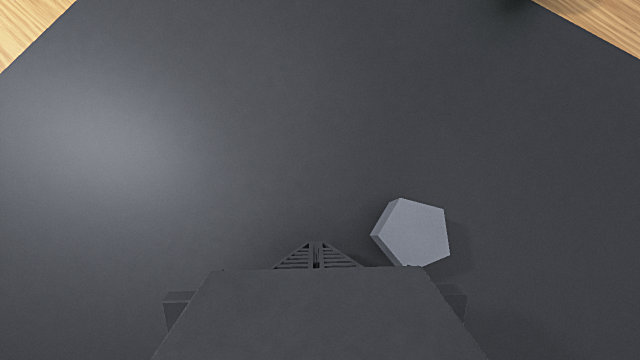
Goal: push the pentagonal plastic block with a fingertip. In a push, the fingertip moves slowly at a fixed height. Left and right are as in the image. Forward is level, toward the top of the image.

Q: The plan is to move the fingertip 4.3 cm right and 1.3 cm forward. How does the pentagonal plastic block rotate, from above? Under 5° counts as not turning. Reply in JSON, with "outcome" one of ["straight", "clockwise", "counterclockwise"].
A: {"outcome": "clockwise"}

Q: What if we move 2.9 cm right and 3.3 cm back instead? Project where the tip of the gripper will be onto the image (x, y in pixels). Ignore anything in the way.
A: (371, 320)

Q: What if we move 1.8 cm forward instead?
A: (316, 220)

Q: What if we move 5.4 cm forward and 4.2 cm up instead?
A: (316, 130)

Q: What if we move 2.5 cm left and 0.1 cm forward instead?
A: (270, 252)

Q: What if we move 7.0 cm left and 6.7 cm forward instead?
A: (196, 135)

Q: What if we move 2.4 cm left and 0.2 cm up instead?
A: (269, 254)
